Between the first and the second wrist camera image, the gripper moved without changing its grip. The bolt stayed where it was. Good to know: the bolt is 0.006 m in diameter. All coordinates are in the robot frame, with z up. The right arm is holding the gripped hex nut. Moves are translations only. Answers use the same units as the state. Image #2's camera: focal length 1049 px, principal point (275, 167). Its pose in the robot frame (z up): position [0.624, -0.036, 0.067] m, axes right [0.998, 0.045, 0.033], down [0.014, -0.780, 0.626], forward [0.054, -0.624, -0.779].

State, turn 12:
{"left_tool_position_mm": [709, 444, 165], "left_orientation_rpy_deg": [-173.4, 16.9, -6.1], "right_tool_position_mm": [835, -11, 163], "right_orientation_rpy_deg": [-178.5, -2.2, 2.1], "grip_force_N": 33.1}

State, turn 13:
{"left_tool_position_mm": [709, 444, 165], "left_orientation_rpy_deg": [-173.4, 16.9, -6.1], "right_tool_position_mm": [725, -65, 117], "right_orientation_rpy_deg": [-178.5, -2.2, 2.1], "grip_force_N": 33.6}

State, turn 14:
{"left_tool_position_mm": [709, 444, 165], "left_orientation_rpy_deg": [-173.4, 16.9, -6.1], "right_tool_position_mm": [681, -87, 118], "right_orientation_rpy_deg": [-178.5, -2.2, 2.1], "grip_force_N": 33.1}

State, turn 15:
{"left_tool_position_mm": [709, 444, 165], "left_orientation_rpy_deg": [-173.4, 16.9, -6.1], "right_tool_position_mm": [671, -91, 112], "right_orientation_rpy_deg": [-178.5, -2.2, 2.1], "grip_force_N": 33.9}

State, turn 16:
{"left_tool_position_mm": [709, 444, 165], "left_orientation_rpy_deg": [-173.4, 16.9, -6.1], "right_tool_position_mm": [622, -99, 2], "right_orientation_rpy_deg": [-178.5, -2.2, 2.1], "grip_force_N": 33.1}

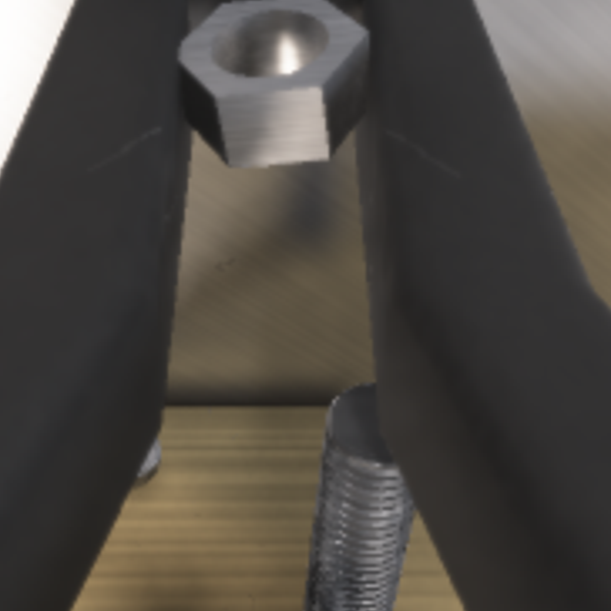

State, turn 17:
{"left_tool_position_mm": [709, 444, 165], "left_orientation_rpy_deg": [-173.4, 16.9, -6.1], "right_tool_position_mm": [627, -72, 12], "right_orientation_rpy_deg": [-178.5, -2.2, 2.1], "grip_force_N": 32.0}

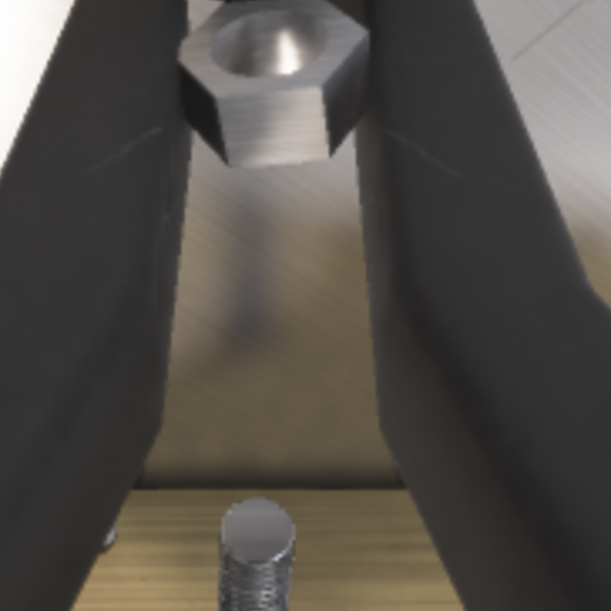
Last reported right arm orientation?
[-178.5, -2.2, 2.1]
